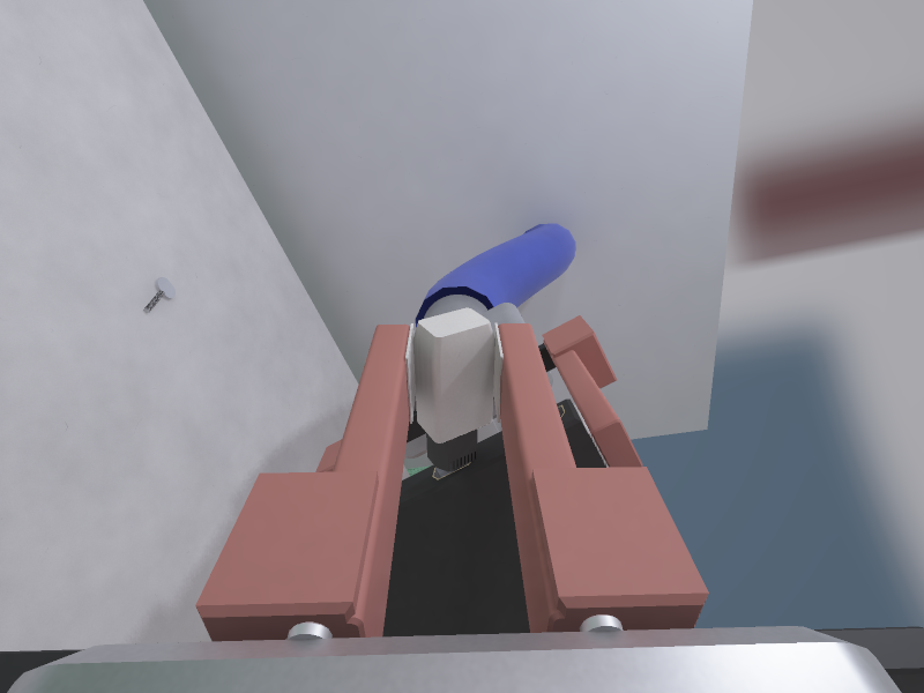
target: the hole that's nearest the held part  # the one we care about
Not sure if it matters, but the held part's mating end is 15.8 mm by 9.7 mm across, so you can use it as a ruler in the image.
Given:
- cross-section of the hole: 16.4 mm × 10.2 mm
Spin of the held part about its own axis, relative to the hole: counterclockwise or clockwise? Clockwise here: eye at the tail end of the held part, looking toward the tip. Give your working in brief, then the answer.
Across its tip, its midline runs from (434,466) to (475,448)
Matched to the hole, that would run from (431,457) to (478,456)
So it's rolled about 31° counterclockwise
=> Counterclockwise
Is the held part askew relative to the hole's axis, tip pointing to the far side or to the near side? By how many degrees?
27° to the far side
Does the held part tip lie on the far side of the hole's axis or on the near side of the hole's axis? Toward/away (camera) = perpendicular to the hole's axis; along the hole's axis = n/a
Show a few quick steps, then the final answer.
Tip at (455,457), hole at (454,464)
Gap along the axis ≈ 3.9 mm
Pushed straight in, it lands at (460,466)
Its miss has a component of 5.0 px to the near side
Scale that way ≈ 1.08 px/mm
Offset = 5.0 / 1.08 = 4.6 mm
=> Near side
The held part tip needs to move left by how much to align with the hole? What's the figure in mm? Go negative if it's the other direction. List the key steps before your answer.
Tip at (455,457), hole at (454,464)
Gap along the axis ≈ 3.9 mm
Pushed straight in, it lands at (460,466)
Its miss has a component of 4.6 px right
Scale that way ≈ 2.98 px/mm
Offset = 4.6 / 2.98 = 1.5 mm
=> 1.5
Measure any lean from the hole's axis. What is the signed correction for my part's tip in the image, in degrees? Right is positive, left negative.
22°
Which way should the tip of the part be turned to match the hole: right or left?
Right
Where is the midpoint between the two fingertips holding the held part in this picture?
(454,354)
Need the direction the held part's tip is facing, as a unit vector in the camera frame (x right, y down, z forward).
[-0.01, 0.87, 0.50]
